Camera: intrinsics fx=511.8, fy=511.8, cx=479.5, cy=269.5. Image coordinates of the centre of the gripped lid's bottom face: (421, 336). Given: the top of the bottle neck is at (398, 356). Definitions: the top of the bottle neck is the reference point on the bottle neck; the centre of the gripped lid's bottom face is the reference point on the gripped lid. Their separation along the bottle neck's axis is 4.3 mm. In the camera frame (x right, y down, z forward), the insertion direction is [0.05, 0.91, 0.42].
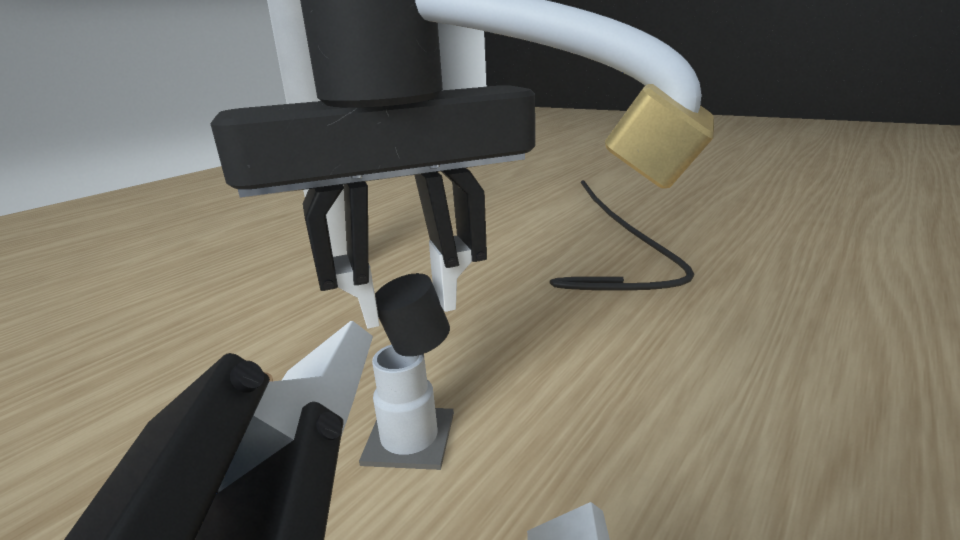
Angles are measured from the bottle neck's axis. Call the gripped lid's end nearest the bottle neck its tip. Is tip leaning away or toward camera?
away
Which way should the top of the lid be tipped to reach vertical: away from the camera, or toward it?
away
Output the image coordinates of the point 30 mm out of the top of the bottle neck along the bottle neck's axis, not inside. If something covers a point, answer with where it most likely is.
(391, 306)
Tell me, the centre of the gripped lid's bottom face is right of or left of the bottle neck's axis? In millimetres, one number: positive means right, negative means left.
13.7
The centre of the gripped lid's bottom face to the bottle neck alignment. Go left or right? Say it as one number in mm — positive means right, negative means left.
-13.7
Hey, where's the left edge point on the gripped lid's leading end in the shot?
(393, 346)
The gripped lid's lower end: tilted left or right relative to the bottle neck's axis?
Right
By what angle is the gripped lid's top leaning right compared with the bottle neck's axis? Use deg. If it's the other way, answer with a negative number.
-14.8
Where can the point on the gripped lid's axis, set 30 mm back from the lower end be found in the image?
(401, 291)
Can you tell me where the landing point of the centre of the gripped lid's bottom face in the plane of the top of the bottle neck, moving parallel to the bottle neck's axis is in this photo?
(422, 343)
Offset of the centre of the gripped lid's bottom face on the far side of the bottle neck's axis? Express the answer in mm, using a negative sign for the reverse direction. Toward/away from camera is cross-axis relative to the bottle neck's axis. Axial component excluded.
9.5
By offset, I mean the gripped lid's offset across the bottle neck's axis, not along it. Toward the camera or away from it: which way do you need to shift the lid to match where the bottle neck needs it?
Toward
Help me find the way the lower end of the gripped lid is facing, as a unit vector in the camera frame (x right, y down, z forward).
[0.29, 0.83, 0.48]
